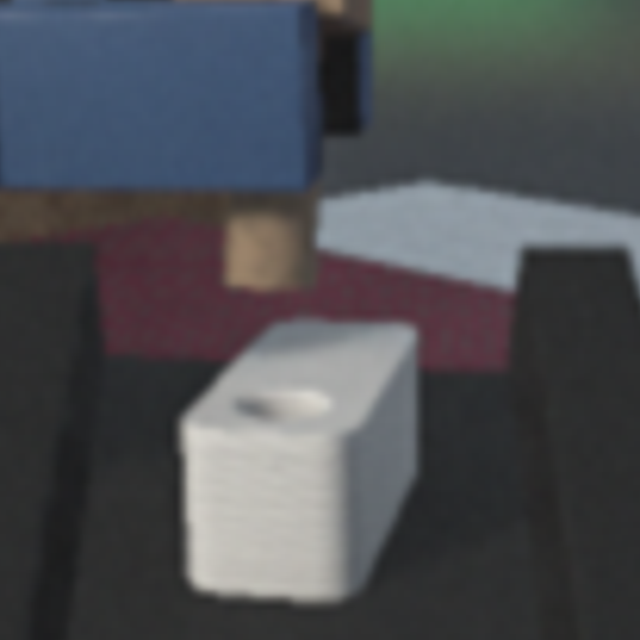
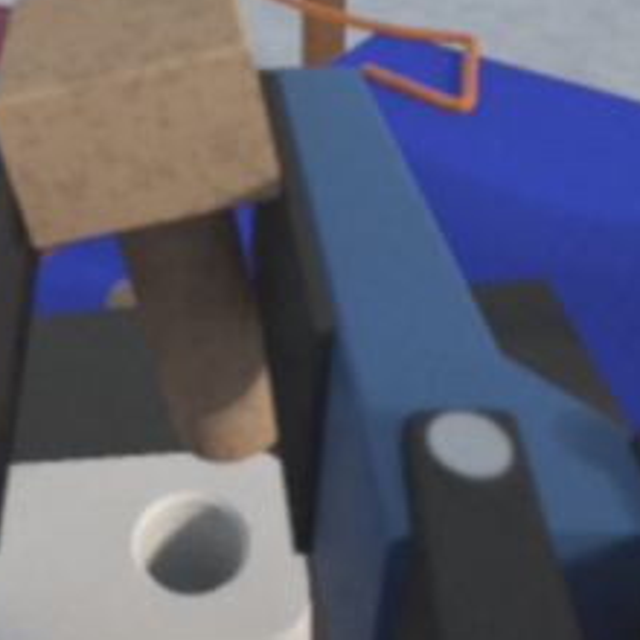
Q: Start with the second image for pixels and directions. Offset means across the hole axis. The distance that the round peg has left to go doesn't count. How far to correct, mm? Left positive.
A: 5.5 mm
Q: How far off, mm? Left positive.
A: -5.5 mm
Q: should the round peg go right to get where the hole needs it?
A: no
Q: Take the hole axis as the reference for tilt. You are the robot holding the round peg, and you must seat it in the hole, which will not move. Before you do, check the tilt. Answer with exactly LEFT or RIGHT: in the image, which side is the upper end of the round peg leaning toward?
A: LEFT
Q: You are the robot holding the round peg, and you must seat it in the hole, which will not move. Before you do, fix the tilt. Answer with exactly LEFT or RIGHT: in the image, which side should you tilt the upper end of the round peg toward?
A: RIGHT
